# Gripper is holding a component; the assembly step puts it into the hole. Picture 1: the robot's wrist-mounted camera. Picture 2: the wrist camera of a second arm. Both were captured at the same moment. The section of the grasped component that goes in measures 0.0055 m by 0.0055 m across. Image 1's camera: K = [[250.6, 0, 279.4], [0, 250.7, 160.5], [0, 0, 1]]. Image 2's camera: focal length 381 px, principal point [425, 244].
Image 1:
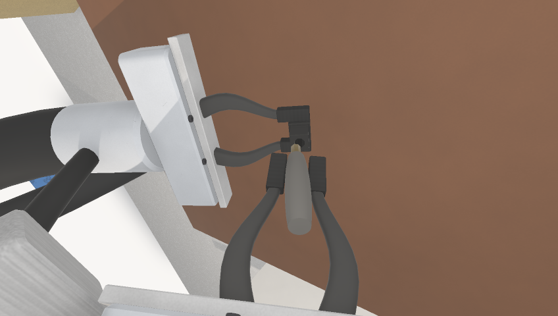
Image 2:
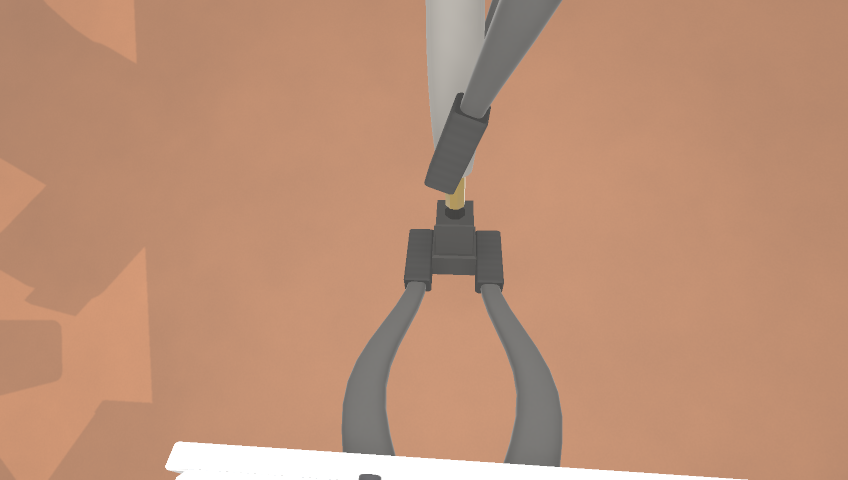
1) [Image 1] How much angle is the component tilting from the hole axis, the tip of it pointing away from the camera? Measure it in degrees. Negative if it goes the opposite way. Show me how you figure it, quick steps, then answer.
Tip at [295, 147]
50 mm back along its center line: [298, 201]
If it were straight, that would be at [292, 203]
The difference has a component of 2.0 px toward the camera
At about 1.69 px/mm, that's 2.0 / 1.69 = 1.2 mm
Its back end leans asin(1.2 / 50) = 1° that way, so its tip points away from the camera
So: 1
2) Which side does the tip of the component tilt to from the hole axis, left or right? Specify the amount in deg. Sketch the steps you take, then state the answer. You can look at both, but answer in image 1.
Tip at [295, 147]
50 mm back along its center line: [298, 201]
If it were straight, that would be at [292, 203]
The difference has a component of 5.6 px right
At about 2.26 px/mm, that's 5.6 / 2.26 = 2.5 mm
Its back end leans asin(2.5 / 50) = 3° that way, so its tip points left
So: 3 degrees left
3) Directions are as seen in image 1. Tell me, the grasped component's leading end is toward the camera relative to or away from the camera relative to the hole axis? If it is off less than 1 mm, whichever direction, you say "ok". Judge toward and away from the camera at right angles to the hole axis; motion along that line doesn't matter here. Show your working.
Image 1: tip at [295, 147], hole at [299, 143]
Image 2: tip at [455, 203], hole at [455, 212]
Let g be the gap along the axis, d the offset away from image 1's camera, and s the offset to the right in image 1
s ≈ -2.3 mm
In image 1 it looks 2.9 mm out along the axis: 0.48 g + 0.88 d + 0.01 s = 2.9
In image 2 it looks 2.5 mm out along the axis: 0.71 g - 0.07 d + 0.7 s = 2.5
Solving: g = 5.8 mm, d = 0.2 mm
So: ok
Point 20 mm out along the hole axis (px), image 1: [299, 160]
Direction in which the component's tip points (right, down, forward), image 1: [0.03, -0.52, 0.85]
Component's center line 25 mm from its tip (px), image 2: [455, 127]
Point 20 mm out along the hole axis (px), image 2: [456, 159]
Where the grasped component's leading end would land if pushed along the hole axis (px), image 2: [454, 217]
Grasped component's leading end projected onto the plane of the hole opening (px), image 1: [295, 143]
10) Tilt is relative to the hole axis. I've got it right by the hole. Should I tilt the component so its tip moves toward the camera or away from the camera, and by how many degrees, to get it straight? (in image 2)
Tip away from the camera, 3°
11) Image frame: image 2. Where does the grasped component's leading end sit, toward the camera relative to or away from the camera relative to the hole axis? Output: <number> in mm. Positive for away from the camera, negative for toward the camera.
-2.3
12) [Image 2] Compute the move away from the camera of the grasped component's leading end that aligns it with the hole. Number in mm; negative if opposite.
2.3
